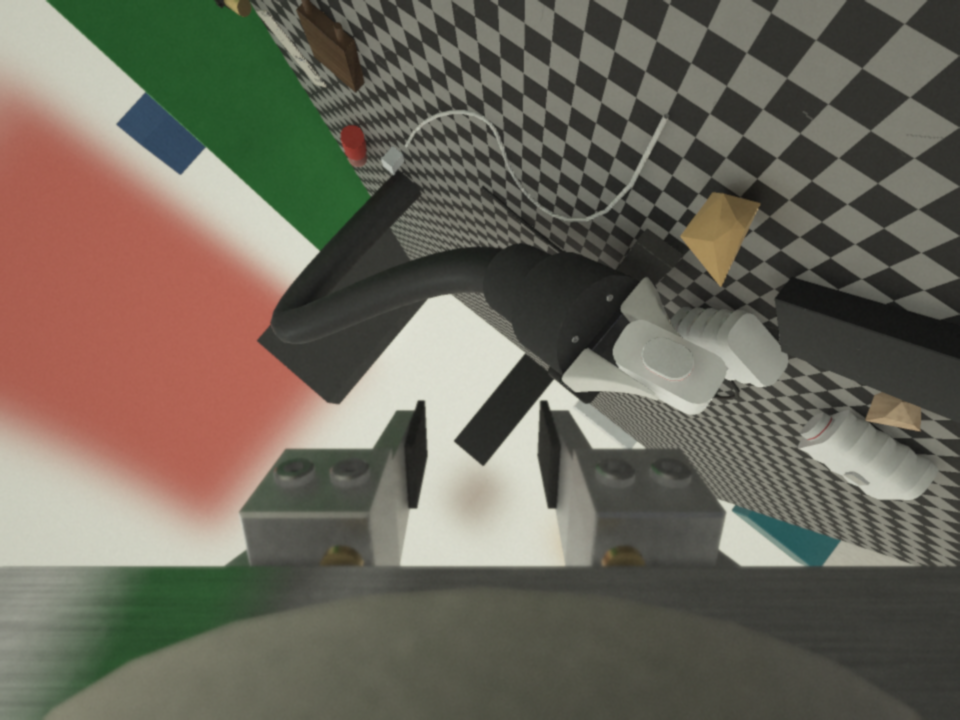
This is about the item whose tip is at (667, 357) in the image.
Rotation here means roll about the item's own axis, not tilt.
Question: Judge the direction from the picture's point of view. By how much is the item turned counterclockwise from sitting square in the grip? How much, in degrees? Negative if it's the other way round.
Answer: 8
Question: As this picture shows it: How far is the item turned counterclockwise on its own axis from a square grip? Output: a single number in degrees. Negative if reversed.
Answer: 8
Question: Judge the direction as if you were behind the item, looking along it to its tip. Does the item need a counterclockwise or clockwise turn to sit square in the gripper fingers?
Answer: Counterclockwise
